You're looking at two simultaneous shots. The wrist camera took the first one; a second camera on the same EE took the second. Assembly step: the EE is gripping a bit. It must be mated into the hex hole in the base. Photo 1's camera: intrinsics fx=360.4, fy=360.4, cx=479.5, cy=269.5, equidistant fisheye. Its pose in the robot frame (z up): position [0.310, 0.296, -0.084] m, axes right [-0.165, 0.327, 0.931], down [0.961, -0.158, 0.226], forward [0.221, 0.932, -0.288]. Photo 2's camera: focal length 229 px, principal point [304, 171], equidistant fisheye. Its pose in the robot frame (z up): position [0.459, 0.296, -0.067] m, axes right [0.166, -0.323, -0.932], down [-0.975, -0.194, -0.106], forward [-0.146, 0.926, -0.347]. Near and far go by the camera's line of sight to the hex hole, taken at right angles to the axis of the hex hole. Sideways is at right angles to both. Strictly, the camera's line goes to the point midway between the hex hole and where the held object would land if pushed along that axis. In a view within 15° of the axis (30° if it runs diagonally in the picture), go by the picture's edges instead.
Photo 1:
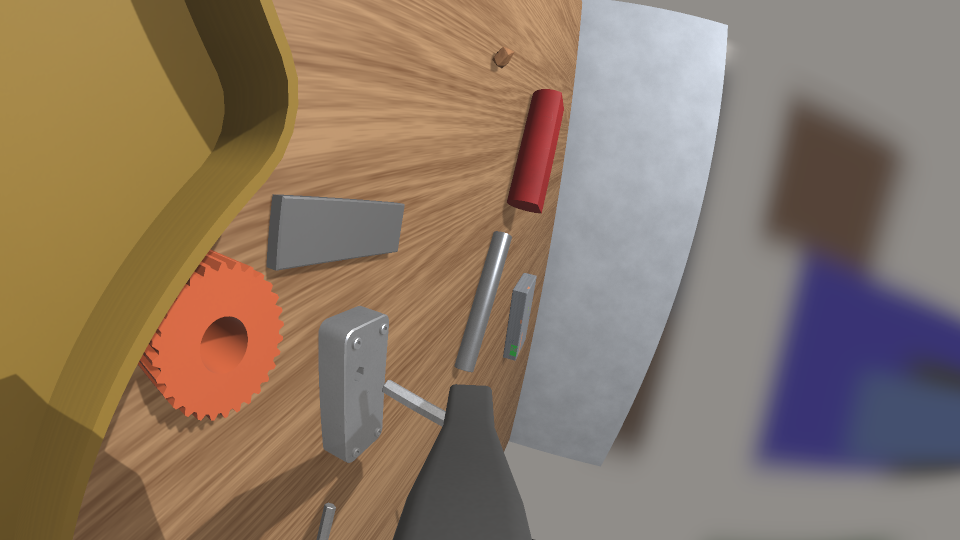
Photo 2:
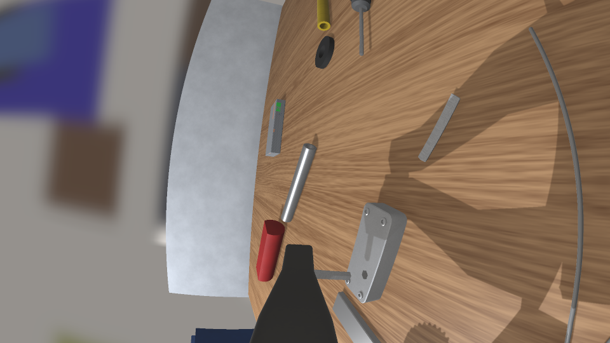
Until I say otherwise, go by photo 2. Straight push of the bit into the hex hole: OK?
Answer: No. Tilt the bit's rear end 7.5 degrees toward the bottom of the picture and 6.6 degrees to the far side, pivoting on its tip. Shift the bit 0.7 mm toward the bottom of the picture. Then guide it straight in.

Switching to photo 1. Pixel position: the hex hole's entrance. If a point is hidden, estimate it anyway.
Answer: [359, 374]

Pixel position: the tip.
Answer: [385, 385]

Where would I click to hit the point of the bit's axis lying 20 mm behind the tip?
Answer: [432, 412]

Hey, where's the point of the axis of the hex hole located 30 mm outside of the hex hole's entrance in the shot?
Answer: [429, 403]

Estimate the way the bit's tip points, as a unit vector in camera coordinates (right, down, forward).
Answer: [-0.89, -0.39, 0.25]

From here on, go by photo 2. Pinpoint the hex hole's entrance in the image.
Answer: [364, 274]

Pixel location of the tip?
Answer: [348, 275]

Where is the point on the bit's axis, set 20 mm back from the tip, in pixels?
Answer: [320, 274]

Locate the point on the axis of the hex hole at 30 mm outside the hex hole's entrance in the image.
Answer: [321, 279]

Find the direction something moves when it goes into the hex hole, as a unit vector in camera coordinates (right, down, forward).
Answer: [0.93, 0.11, 0.35]

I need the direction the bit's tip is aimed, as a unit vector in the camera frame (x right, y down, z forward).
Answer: [0.89, 0.27, 0.38]

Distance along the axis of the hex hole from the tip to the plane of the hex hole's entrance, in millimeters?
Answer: 11.8 mm

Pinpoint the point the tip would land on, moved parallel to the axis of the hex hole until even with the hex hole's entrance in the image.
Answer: [364, 273]

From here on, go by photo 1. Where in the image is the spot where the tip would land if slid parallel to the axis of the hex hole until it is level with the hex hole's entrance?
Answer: [360, 374]

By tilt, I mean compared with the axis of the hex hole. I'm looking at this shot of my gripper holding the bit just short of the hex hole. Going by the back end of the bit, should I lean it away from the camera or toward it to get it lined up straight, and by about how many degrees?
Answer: Toward the camera, 5.6°
